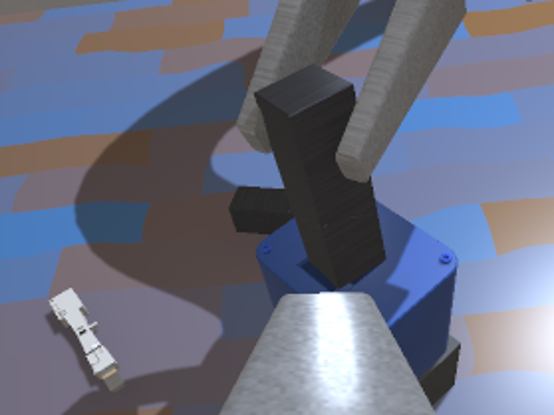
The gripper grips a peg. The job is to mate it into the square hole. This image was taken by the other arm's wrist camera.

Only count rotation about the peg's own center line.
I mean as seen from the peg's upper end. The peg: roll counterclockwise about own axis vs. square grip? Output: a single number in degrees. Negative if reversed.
-27
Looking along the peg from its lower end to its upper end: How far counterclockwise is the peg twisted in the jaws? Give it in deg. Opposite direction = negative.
+27
